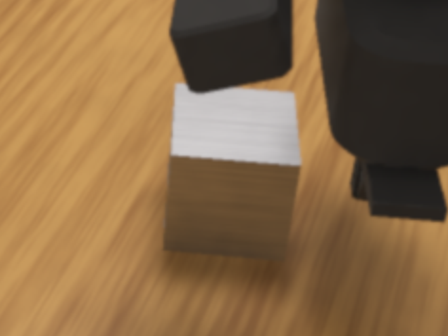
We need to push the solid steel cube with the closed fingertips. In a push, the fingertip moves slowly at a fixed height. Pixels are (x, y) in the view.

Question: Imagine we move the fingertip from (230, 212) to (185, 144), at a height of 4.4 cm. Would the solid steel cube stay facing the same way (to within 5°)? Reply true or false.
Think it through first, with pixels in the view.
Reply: In the view, it goes mostly up.
The center of mass is at (229, 170). Projected to the push's height, it's at (233, 131).
The push's line passes left of the center of mass.
Pushing up, left of the center of mass, turns it clockwise.
Answer: false
